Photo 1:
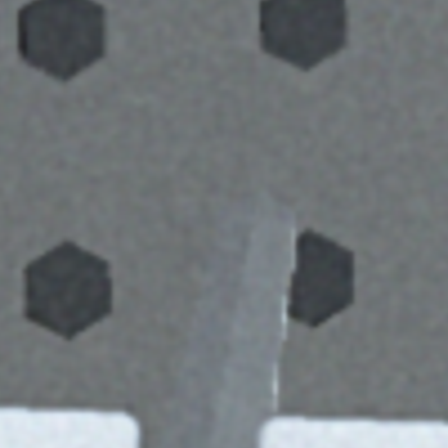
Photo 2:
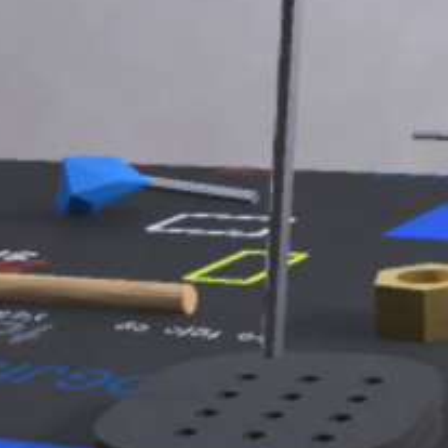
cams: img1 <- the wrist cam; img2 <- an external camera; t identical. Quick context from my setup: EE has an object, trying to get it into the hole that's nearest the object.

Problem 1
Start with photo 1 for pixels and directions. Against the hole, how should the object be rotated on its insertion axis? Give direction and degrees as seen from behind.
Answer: Anticlockwise 5°
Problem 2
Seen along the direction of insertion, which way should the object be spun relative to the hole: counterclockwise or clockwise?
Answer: It should be spun counterclockwise.
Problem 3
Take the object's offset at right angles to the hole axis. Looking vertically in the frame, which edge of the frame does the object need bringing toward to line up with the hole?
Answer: The bottom edge
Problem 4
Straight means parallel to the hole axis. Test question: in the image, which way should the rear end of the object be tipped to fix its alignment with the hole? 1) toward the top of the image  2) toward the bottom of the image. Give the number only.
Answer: 1
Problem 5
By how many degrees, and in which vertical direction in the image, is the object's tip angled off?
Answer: 6° up
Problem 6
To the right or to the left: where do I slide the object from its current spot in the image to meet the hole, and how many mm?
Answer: To the right, 2 mm
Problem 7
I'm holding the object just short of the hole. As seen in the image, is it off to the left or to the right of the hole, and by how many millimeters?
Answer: To the left, 2 mm
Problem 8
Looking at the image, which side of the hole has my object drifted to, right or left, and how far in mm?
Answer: Left, 2 mm
